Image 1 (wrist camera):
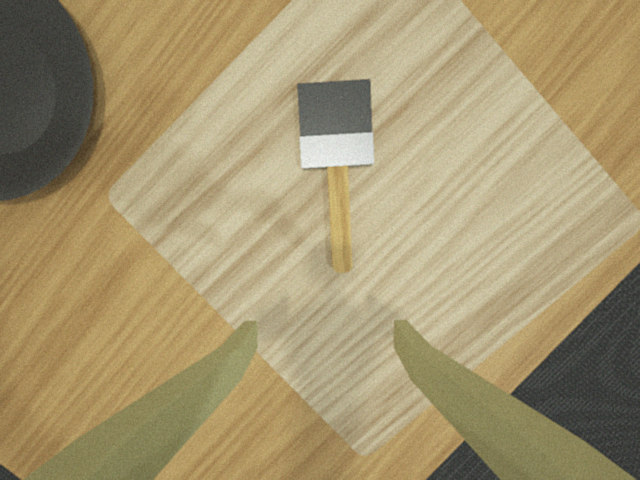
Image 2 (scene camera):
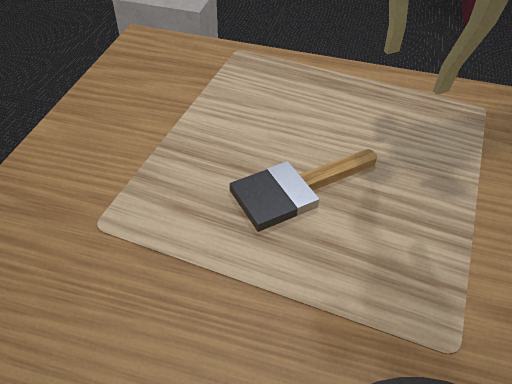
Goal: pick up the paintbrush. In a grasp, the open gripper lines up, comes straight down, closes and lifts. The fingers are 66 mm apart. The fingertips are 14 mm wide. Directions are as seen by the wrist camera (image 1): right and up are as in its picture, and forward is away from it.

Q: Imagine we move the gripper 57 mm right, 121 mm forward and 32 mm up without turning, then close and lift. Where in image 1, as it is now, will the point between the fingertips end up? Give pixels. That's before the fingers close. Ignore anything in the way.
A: (383, 255)

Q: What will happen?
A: A finger hits the paintbrush on the way in.
